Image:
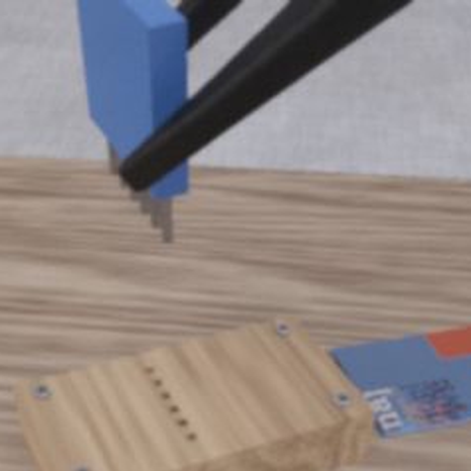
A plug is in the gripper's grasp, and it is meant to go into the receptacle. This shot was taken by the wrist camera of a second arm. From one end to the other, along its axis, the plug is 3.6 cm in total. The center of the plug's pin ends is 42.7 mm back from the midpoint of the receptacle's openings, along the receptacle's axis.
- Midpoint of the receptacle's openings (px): [170, 401]
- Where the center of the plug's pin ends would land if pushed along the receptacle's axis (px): [151, 389]
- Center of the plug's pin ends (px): [140, 205]
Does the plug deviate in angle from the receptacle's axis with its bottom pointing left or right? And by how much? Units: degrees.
0°
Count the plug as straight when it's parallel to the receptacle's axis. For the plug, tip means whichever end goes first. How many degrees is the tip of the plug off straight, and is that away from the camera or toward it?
4°, away from the camera
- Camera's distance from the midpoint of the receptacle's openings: 18.6 cm
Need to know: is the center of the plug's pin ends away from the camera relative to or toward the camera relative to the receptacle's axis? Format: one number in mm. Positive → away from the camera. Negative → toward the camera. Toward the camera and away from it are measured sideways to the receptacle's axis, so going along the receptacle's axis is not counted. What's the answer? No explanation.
4
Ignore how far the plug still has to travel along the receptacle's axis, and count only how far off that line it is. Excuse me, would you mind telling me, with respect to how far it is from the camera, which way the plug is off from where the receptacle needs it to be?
Too far from the camera
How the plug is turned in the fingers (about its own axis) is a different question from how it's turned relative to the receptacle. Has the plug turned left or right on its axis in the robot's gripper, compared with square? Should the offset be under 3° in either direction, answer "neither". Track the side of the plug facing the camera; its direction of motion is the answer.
Right
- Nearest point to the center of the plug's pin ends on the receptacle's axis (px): [163, 216]
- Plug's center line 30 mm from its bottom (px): [128, 25]
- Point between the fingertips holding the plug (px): [121, 136]
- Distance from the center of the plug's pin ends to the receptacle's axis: 6 mm
